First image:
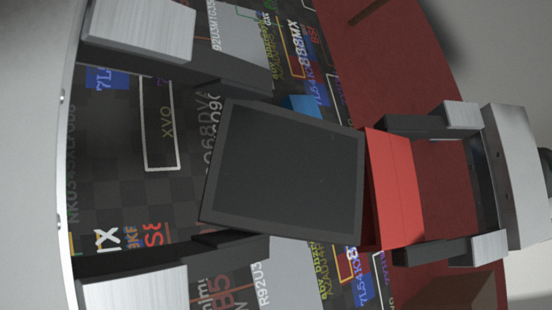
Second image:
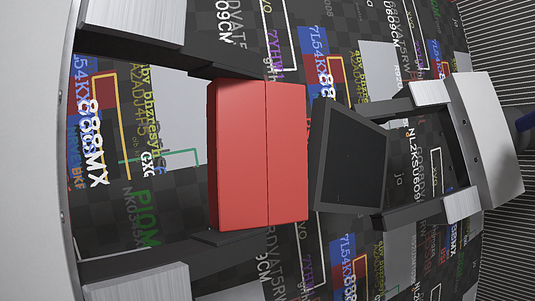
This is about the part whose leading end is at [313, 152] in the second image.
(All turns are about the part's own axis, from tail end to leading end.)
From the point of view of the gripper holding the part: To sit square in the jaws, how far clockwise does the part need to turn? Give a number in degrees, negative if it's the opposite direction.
+17

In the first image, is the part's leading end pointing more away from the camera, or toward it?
Away

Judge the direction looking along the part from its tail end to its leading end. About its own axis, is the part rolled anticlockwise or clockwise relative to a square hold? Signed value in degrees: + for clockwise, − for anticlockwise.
-17
